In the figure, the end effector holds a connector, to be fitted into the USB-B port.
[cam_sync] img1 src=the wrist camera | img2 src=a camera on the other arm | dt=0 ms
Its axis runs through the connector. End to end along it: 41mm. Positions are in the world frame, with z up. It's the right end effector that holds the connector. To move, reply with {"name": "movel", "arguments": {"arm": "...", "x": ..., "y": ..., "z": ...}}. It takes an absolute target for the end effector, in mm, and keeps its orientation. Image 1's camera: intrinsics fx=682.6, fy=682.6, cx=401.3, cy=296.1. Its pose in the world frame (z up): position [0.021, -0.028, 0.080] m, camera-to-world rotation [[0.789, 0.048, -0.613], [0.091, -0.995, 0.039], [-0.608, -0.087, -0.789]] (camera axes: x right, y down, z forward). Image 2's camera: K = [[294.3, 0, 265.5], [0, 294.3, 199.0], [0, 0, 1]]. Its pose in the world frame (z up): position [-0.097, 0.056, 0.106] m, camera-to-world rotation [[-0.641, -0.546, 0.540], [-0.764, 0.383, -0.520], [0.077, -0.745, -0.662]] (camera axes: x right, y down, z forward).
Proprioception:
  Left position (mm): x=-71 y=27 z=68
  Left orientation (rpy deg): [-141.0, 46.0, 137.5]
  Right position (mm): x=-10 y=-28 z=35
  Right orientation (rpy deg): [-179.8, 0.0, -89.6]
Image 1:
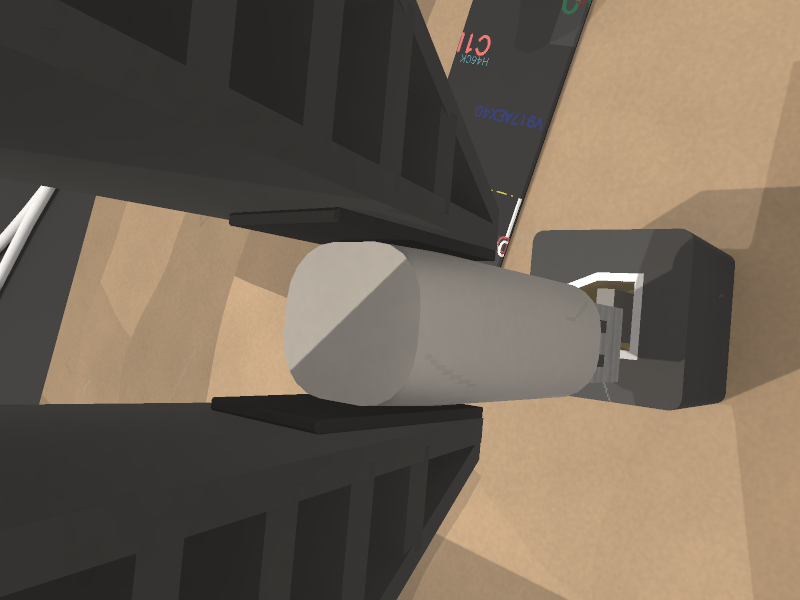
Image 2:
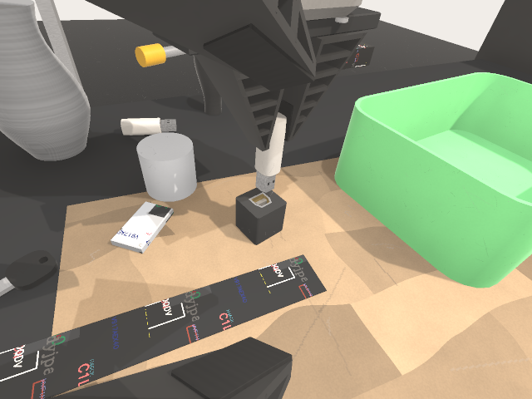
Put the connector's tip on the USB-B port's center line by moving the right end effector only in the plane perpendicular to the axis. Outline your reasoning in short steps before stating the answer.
Now at x=-10 y=-28 z=35
Move by x=-1 y=4 z=0
x: -10 - 1 = -11
y: -28 + 4 = -24
z: 35 + 0 = 35
Answer: {"name": "movel", "arguments": {"arm": "right", "x": -11, "y": -24, "z": 35}}
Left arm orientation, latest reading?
[-141.0, 46.0, 137.5]
